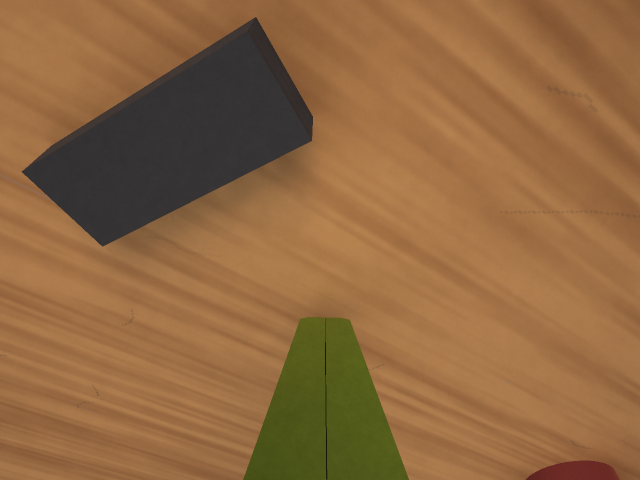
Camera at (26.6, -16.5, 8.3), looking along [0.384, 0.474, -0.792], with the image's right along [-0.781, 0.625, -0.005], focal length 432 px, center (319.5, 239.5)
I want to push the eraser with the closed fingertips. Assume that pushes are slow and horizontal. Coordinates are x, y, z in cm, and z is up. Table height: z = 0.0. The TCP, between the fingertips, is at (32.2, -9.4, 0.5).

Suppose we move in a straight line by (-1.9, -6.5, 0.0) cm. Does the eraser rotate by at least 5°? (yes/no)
yes
